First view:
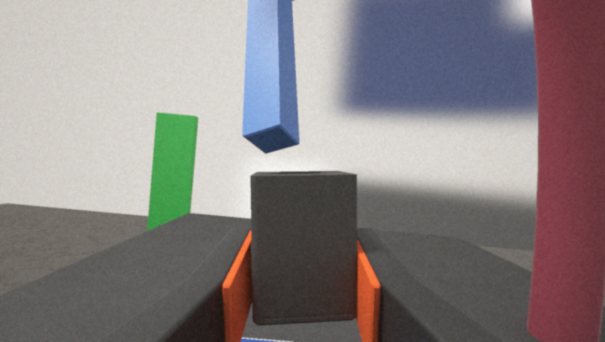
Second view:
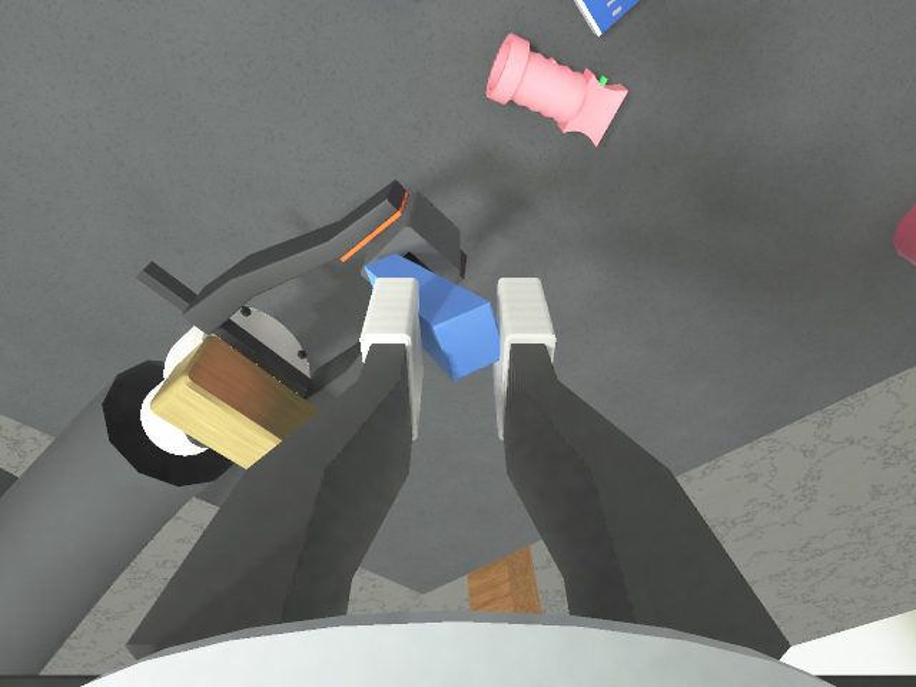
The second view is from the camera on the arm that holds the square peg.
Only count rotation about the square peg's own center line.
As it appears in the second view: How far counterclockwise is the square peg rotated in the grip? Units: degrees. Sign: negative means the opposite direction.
19
